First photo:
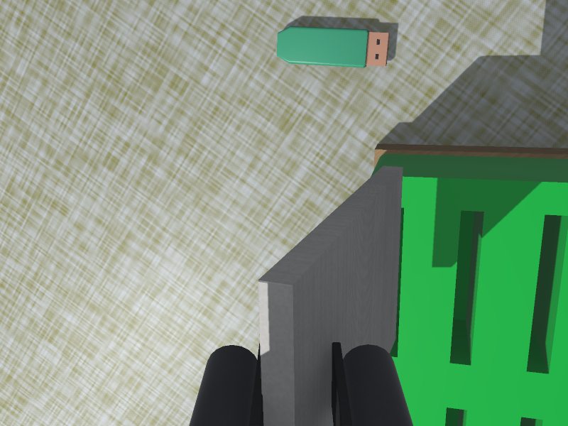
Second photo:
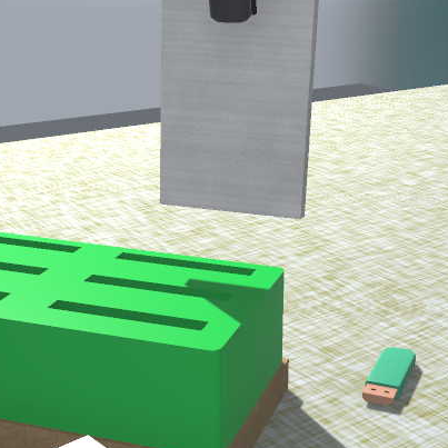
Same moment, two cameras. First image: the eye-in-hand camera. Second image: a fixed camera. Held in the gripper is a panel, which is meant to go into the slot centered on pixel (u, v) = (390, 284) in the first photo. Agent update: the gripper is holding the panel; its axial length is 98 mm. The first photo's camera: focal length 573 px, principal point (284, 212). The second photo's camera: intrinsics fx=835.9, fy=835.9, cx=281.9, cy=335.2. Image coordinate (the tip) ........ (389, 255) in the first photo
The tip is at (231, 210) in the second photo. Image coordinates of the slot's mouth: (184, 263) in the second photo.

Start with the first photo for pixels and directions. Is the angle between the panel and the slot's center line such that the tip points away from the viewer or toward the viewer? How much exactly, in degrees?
Toward, 1 deg
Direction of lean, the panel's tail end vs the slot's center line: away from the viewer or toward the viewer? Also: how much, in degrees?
Away, 1 deg
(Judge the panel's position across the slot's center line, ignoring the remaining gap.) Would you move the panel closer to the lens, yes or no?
No
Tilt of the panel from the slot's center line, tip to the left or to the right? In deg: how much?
Right, 8 deg
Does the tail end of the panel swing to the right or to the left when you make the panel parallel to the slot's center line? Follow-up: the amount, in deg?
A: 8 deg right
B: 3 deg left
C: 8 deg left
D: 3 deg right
A
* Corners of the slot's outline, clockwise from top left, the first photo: (382, 206), (404, 207), (397, 357), (377, 355)
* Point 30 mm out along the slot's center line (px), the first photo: (384, 319)
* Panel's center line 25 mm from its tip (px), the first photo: (372, 284)
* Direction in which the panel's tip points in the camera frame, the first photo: [0.37, -0.27, 0.89]
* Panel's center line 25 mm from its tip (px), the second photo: (233, 148)
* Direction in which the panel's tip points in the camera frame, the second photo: [-0.06, 0.95, 0.31]
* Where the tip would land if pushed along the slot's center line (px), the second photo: (231, 270)
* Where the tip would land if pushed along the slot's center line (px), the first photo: (394, 231)
